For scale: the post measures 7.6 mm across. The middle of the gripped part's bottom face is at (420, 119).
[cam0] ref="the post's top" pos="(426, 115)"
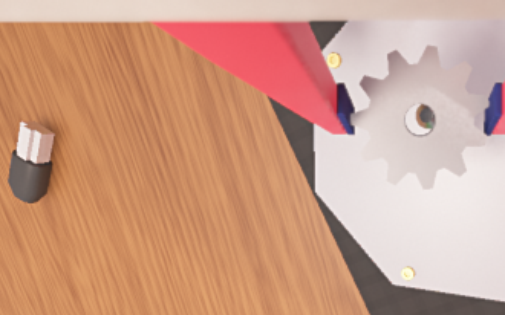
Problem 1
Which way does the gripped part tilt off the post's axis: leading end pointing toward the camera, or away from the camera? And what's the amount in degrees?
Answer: Away, 16°
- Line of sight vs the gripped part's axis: 1°
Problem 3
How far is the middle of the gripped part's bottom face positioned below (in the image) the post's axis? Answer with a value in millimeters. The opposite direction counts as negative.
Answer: +1
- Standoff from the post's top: 5 mm
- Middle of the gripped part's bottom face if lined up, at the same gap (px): (421, 116)
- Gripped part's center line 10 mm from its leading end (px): (420, 120)
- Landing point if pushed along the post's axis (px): (425, 118)
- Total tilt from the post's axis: 16°
